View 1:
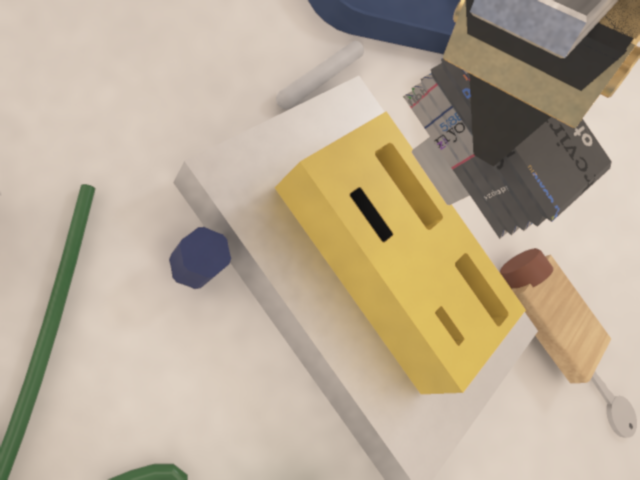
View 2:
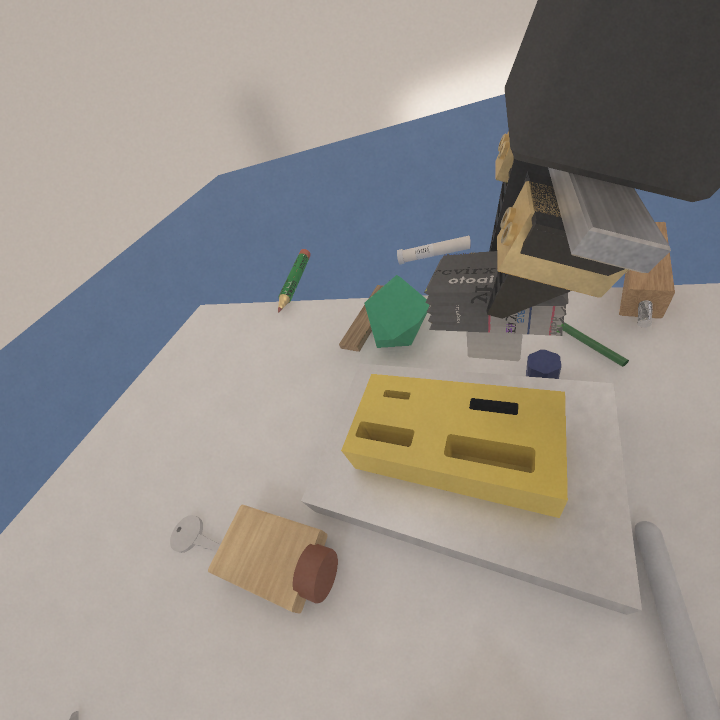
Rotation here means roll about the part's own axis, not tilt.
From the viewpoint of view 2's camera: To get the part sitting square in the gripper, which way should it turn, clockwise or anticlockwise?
anticlockwise

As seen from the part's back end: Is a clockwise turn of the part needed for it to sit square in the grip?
no

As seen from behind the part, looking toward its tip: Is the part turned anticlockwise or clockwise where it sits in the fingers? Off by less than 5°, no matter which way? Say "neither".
clockwise
